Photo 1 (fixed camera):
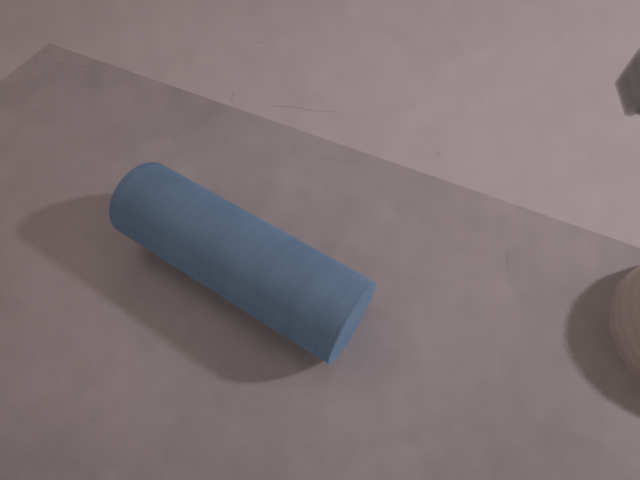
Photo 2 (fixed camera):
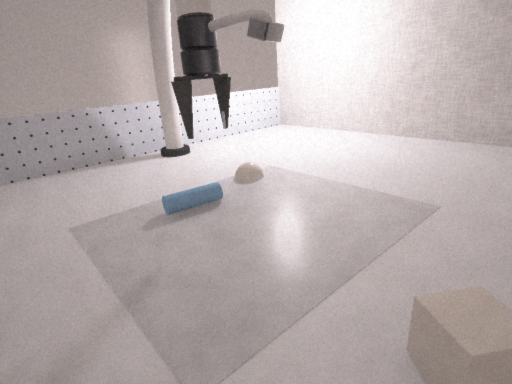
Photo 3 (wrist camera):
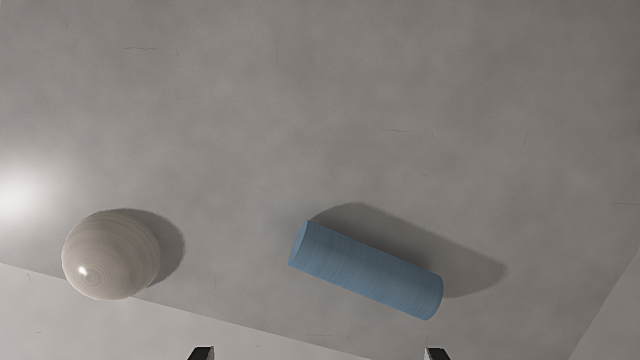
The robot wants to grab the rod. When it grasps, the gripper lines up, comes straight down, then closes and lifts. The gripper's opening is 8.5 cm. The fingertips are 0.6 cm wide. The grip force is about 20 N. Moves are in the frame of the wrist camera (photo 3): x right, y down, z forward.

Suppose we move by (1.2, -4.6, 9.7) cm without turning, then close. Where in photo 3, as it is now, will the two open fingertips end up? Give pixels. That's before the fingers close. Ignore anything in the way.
(273, 216) and (404, 217)

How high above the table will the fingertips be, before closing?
2.2 cm

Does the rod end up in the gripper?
No.

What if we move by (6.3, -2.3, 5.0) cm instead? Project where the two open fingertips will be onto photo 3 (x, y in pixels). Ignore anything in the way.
(357, 266) and (517, 267)
